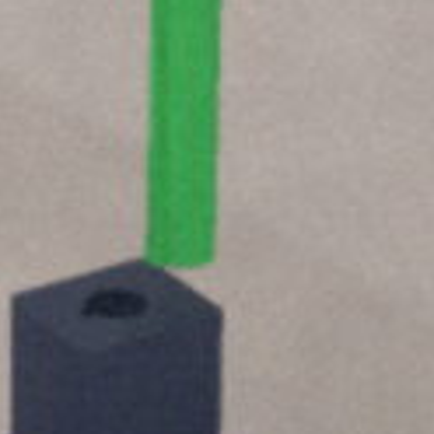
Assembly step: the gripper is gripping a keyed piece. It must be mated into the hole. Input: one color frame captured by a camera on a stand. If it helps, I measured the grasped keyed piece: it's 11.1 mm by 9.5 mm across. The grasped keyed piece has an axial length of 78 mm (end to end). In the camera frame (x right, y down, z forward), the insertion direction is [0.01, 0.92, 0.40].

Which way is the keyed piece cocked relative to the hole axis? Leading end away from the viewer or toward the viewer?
Toward

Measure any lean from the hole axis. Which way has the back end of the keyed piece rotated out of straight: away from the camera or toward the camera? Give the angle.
Away from the camera, 6°

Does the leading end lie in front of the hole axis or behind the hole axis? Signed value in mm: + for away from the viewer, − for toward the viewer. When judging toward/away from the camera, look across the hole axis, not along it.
7.7

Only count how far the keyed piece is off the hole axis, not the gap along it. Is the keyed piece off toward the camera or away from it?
away

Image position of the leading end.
(184, 258)

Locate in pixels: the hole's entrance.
(116, 303)

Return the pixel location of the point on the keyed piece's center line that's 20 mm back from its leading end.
(186, 135)

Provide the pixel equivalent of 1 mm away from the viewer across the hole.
3.0

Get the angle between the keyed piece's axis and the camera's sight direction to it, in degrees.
70

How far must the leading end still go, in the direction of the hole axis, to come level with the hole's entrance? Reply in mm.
3.9 mm

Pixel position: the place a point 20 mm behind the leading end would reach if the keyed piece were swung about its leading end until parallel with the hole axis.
(185, 140)

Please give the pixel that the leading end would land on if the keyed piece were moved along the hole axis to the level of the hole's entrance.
(183, 281)

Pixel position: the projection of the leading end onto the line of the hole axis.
(116, 280)
